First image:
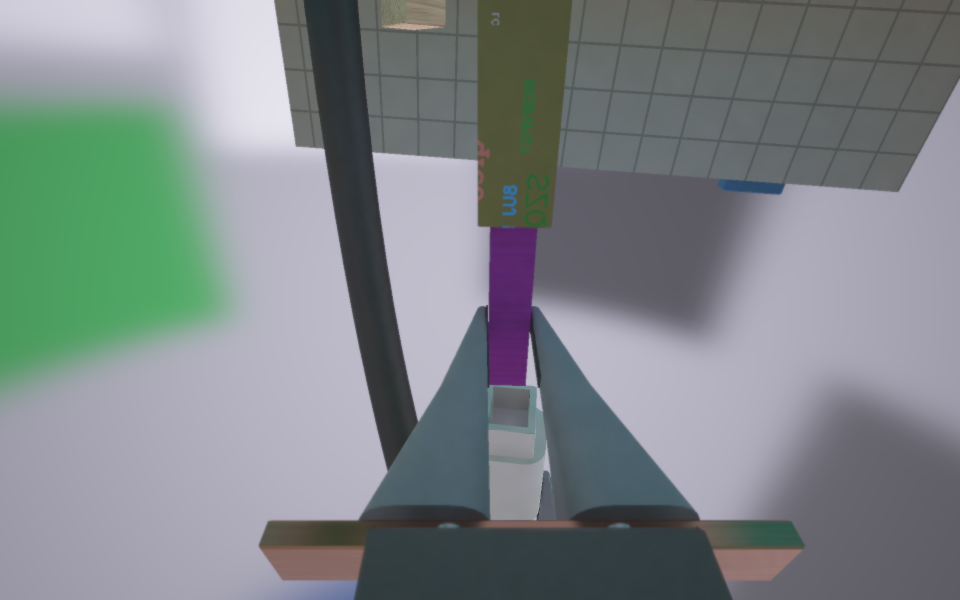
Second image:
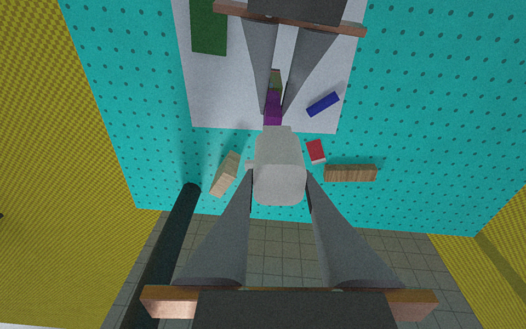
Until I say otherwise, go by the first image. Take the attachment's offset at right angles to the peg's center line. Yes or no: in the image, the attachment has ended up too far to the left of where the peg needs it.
No
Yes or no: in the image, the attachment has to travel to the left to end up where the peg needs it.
Yes
